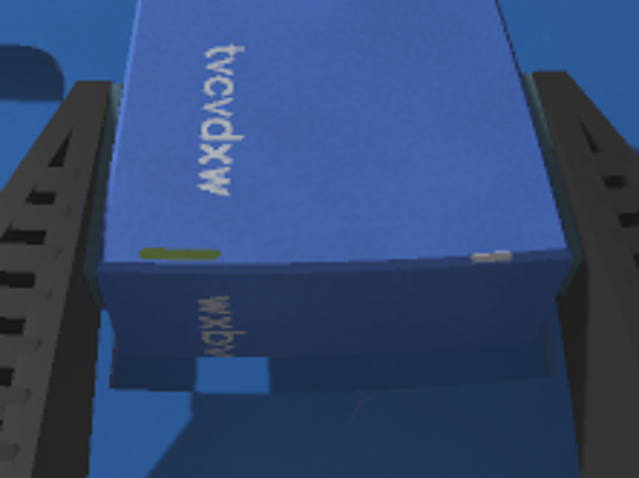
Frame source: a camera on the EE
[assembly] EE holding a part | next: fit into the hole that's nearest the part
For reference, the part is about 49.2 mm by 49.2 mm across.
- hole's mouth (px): (328, 207)
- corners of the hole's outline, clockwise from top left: (147, 66), (488, 60), (557, 375), (108, 389)
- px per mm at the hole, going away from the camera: 5.9
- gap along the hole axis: 0.0036 m
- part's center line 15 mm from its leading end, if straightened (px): (325, 125)
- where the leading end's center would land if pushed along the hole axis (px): (320, 211)
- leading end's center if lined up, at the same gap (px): (329, 192)

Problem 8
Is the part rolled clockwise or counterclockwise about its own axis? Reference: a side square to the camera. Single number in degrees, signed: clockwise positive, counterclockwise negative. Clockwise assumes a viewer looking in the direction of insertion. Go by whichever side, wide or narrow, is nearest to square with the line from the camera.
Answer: -5

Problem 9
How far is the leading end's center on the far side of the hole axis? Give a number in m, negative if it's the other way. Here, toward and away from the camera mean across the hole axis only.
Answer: -0.0007
